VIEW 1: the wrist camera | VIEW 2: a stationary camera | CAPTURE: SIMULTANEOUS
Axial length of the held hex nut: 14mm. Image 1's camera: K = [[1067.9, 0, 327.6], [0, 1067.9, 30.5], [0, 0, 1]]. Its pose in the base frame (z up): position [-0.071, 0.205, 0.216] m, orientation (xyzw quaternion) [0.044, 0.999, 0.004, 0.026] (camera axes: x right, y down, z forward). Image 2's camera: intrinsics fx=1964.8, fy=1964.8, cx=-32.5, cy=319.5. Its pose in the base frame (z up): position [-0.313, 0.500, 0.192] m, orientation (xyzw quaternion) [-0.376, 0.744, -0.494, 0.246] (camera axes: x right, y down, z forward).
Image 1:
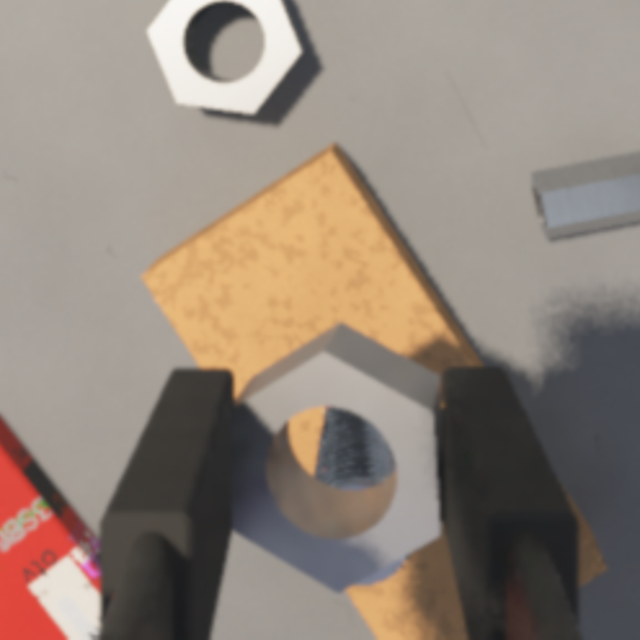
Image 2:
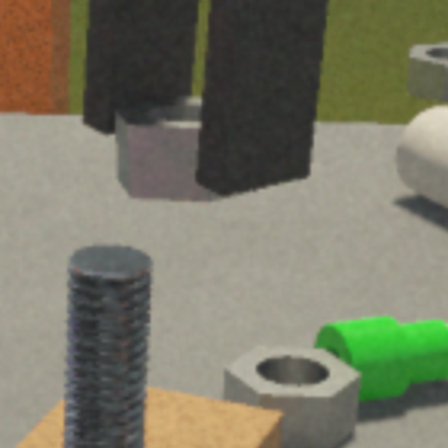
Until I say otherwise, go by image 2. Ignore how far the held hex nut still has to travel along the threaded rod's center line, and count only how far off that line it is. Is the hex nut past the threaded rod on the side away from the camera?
Yes
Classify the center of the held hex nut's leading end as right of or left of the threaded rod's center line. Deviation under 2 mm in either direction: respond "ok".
right
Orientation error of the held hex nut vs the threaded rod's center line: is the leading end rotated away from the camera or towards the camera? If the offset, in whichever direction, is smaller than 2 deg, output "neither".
towards
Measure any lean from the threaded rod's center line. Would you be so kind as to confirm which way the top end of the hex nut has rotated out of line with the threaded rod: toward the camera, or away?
Away
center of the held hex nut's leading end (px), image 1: (347, 430)
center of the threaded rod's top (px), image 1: (360, 534)
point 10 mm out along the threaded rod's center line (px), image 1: (358, 570)
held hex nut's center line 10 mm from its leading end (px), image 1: (335, 460)
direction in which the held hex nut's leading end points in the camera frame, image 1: [0.17, -0.01, 0.99]
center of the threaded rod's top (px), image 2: (110, 258)
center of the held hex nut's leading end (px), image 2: (192, 184)
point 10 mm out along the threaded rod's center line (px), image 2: (112, 206)
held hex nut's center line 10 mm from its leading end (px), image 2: (190, 131)
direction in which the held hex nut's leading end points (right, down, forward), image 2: [0.06, 0.95, 0.29]
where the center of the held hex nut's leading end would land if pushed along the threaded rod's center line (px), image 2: (189, 237)
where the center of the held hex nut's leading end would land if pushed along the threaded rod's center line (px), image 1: (350, 402)
